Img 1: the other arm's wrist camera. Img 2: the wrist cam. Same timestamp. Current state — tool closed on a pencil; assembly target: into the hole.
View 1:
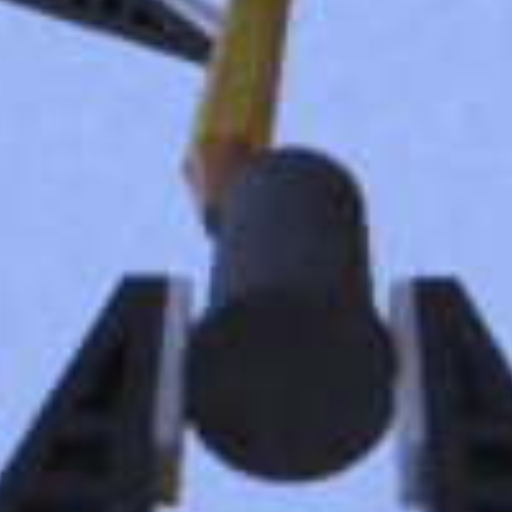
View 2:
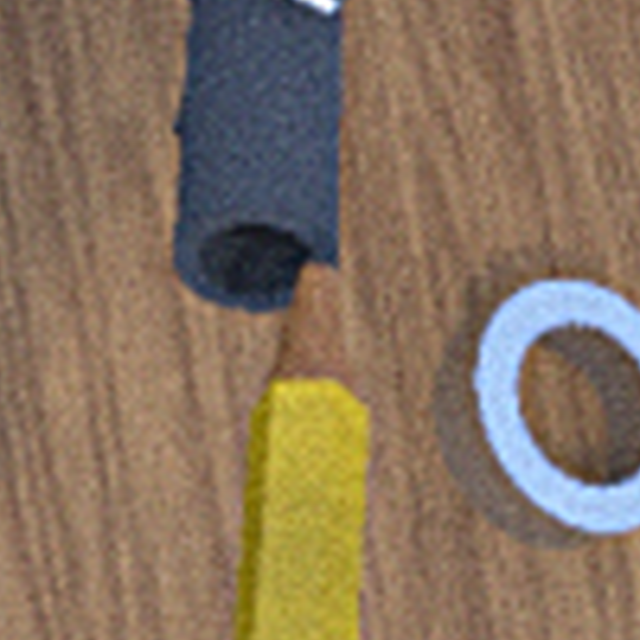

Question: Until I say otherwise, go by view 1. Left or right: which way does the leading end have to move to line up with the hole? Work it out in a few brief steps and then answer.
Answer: Leading end at (211, 235), hole at (291, 216)
Gap along the axis ≈ 1.9 mm
Pushed straight in, it lands at (210, 242)
Its miss has a component of 79.1 px left
Scale that way ≈ 10.16 px/mm
Offset = 79.1 / 10.16 = 7.8 mm
So: right
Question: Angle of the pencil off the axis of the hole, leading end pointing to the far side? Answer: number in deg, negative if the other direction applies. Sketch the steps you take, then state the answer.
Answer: Leading end at (211, 235)
50 mm back along its center line: (240, 89)
If it were straight, that would be at (229, 99)
The difference has a component of 10.2 px to the near side
At about 7.73 px/mm, that's 10.2 / 7.73 = 1.3 mm
Its rear end leans asin(1.3 / 50) = 1° that way, so its leading end points to the far side
So: 1
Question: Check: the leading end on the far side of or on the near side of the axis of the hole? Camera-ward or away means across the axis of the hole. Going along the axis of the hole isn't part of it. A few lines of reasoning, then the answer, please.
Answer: View 1: leading end at (211, 235), hole at (291, 216)
View 2: leading end at (320, 232), hole at (255, 261)
Let g be the gap along the axis, d the offset away from view 1's camera, and s the offset to the right in view 1
s ≈ -7.8 mm
In view 1 it looks -2.0 mm out along the axis: 0.33 g - 0.94 d - 0.06 s = -2.0
In view 2 it looks -2.7 mm out along the axis: 0.76 g + 0.19 d + 0.62 s = -2.7
Solving: g = 2.0 mm, d = 3.3 mm
So: far side
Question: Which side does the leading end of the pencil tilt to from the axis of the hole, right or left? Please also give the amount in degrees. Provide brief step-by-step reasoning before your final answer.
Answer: Leading end at (211, 235)
50 mm back along its center line: (240, 89)
If it were straight, that would be at (229, 99)
The difference has a component of 10.8 px right
At about 8.03 px/mm, that's 10.8 / 8.03 = 1.3 mm
Its rear end leans asin(1.3 / 50) = 1° that way, so its leading end points left
So: 1° left
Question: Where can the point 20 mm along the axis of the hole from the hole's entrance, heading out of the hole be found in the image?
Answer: (292, 155)
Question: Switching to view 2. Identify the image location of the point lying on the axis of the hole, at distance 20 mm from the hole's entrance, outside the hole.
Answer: (248, 443)
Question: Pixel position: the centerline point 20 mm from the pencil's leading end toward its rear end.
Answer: (308, 420)
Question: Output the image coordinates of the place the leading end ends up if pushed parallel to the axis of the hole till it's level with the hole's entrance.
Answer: (320, 215)
